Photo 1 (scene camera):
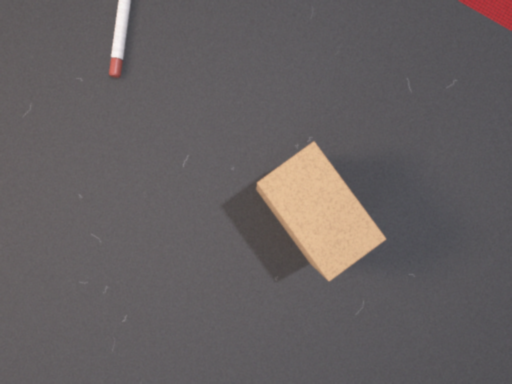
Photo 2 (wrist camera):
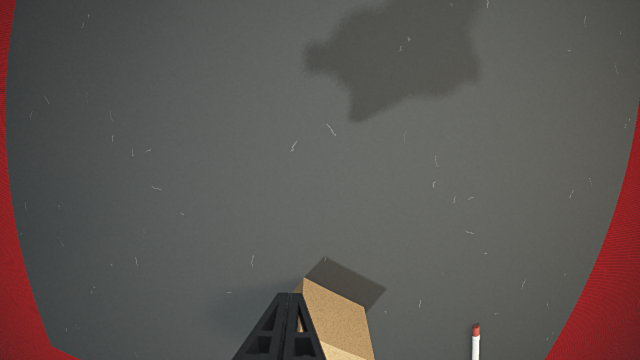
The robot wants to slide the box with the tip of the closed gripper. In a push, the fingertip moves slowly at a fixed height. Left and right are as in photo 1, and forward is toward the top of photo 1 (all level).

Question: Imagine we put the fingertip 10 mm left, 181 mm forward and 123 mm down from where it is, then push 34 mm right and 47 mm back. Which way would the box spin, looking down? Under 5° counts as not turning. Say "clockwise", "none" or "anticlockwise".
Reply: none
